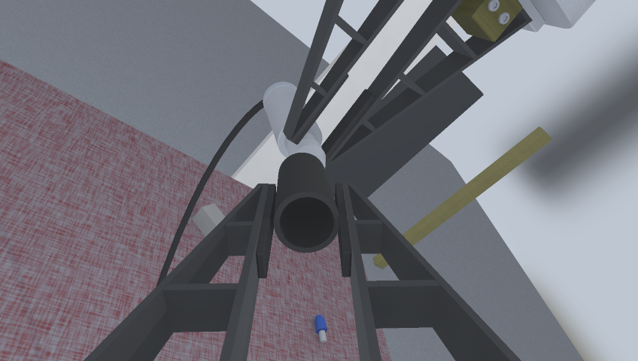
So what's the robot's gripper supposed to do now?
Swing the held part's rear end 4° right and 20° farther from the camera, pivoting on its leading end. Move the held part 4.9 mm right and 3.6 mm farther from the camera. Then slide it straight on.
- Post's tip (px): [311, 166]
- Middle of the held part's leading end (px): [302, 175]
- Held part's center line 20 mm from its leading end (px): [303, 191]
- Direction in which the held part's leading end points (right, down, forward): [-0.08, -0.29, 0.95]
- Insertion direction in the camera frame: [-0.25, -0.55, 0.80]
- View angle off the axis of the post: 35°
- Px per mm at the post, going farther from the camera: 2.0
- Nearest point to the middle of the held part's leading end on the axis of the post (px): [316, 177]
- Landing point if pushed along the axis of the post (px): [297, 164]
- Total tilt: 20°
